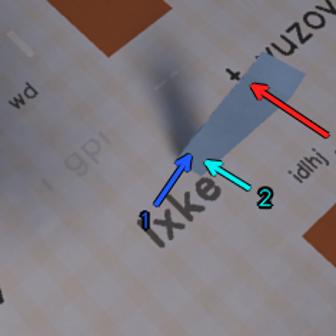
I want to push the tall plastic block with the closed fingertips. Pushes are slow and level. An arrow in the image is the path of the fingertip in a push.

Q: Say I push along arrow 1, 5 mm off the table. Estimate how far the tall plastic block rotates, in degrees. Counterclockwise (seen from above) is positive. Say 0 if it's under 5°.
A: -29
